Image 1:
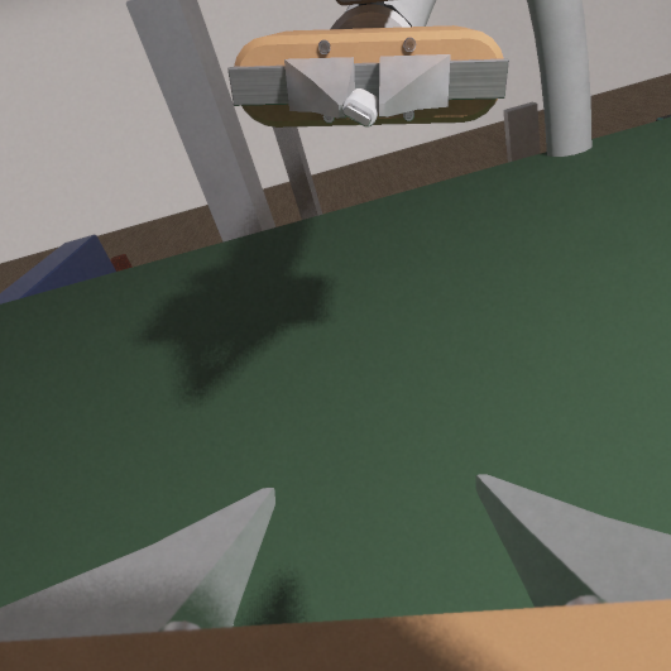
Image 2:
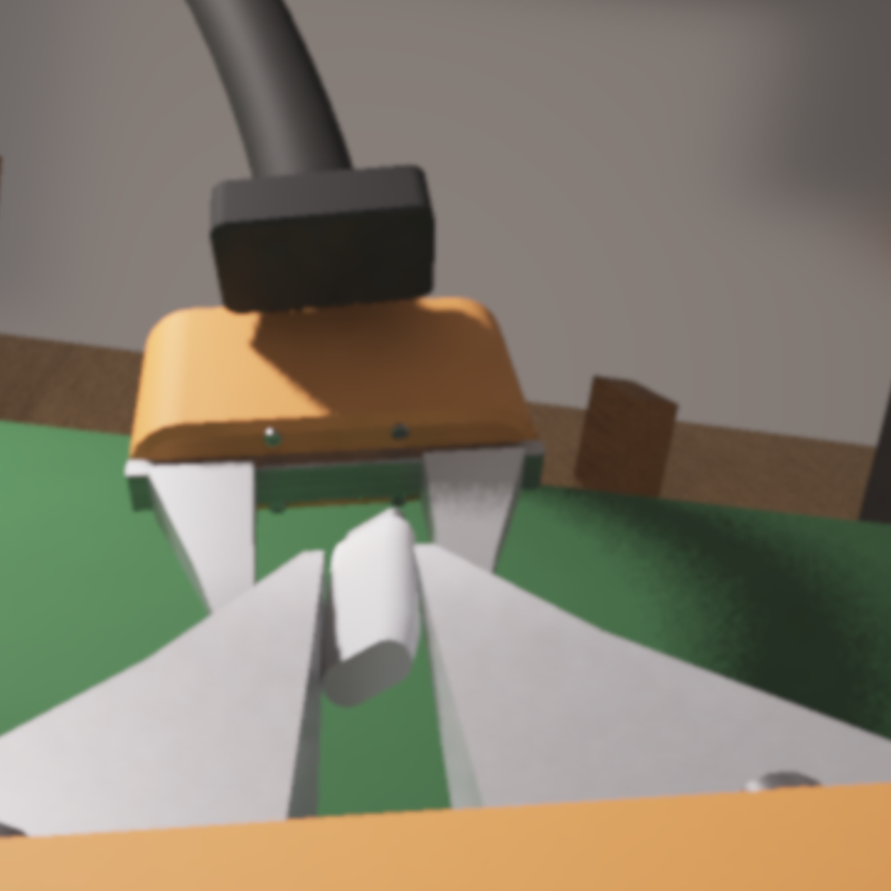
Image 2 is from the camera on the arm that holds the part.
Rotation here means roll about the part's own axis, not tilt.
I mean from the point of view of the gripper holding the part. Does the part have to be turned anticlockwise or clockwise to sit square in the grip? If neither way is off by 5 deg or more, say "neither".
clockwise
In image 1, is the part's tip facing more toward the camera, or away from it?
toward
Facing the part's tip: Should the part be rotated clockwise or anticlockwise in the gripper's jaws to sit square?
anticlockwise
